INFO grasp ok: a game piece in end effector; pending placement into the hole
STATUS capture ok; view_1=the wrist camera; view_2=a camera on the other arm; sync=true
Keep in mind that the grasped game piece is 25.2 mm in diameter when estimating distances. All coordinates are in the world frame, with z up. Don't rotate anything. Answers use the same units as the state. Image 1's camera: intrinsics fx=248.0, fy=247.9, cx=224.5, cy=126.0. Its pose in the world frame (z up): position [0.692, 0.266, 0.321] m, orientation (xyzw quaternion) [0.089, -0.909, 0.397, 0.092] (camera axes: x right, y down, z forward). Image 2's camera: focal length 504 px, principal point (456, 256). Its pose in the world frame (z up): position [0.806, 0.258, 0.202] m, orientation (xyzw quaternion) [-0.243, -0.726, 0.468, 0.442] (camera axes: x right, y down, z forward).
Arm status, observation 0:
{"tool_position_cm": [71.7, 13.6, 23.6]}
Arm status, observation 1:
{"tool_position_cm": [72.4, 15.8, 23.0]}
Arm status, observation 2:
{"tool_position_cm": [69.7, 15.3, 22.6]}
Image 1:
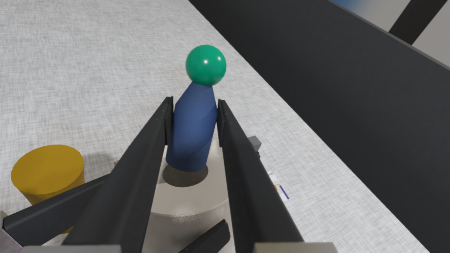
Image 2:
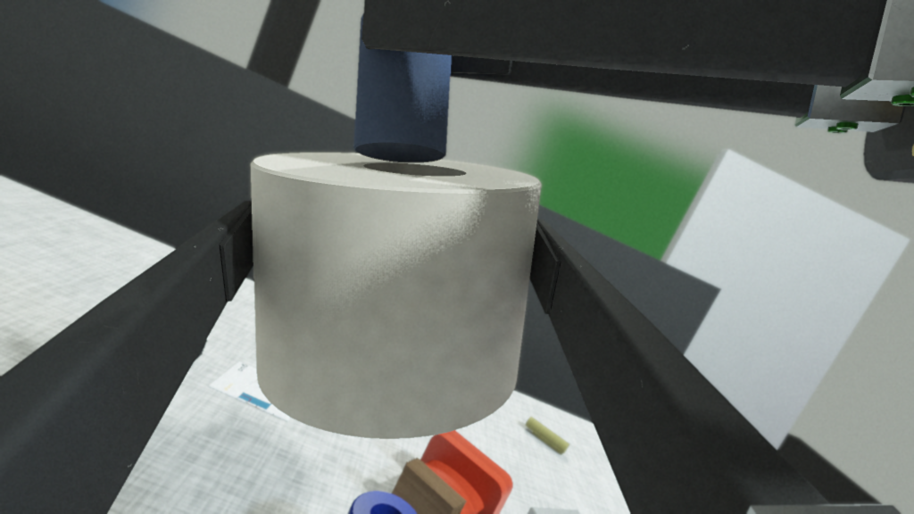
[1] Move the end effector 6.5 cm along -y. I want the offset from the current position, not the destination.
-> [0.0, -6.5, 0.0]
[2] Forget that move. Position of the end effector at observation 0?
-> [71.7, 13.6, 23.6]
